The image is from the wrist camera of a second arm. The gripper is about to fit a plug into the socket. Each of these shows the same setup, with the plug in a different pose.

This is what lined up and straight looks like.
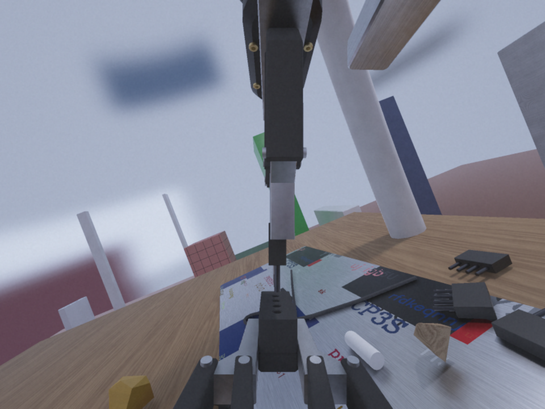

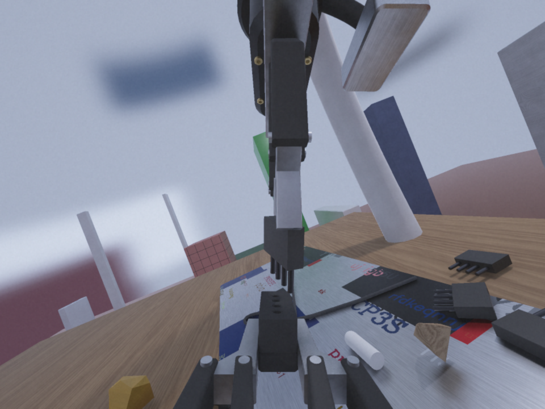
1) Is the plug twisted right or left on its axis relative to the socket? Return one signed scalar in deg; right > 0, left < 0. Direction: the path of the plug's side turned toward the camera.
21
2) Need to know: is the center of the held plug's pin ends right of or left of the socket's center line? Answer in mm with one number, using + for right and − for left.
2.6
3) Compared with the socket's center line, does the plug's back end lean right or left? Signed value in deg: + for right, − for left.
1
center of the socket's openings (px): x=276, y=302
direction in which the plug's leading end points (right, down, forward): [-0.01, 0.99, 0.12]

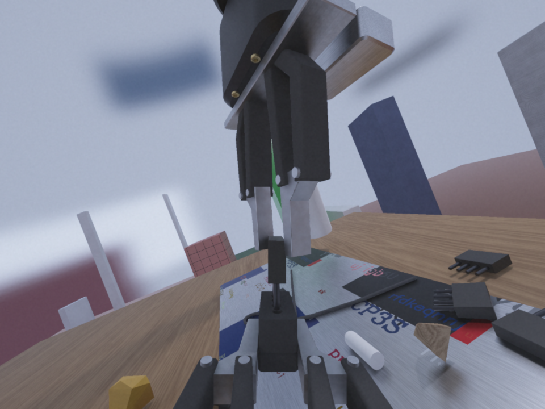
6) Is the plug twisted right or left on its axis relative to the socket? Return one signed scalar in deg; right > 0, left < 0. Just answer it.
0
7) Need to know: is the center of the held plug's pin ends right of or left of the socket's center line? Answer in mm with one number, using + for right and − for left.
-0.3
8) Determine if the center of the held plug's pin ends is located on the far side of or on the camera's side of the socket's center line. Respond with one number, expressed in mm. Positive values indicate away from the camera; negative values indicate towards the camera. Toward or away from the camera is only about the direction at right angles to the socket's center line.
0.3
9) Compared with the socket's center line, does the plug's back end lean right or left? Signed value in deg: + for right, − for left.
0
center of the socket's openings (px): x=276, y=302
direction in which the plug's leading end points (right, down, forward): [0.00, 1.00, -0.08]

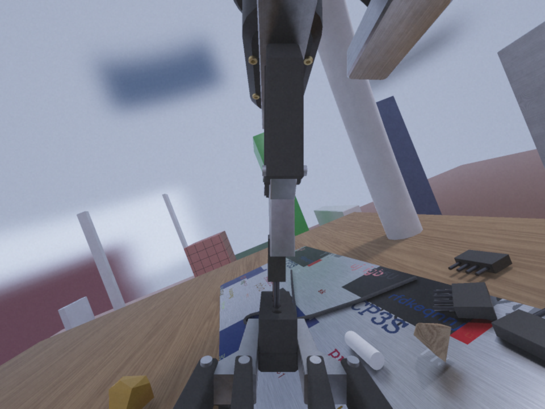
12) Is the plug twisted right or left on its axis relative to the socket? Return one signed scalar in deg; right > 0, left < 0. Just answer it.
0
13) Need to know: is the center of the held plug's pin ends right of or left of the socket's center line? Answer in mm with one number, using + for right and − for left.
-0.4
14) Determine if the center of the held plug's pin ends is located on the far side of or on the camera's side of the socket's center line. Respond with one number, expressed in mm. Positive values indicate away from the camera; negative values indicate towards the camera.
-0.1
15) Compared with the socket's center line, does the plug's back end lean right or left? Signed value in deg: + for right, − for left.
0
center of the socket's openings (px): x=276, y=302
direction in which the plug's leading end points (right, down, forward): [0.00, 1.00, -0.08]

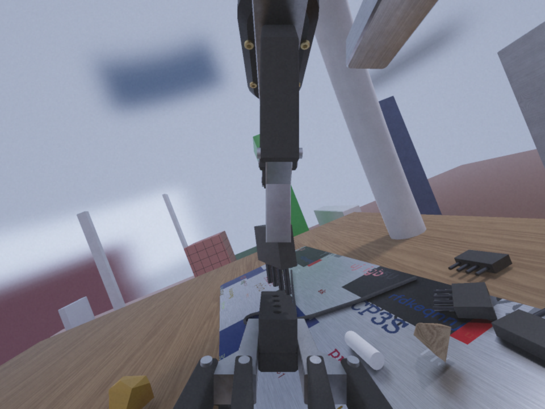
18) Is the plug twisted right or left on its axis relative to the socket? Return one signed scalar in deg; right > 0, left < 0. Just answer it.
23
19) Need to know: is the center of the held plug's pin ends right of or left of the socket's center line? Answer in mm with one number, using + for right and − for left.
1.4
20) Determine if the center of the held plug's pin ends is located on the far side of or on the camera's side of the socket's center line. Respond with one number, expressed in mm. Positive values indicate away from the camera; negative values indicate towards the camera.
-1.5
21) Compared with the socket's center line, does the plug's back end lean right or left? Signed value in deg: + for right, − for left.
-7
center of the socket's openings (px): x=276, y=302
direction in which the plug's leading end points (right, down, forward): [0.13, 0.99, -0.05]
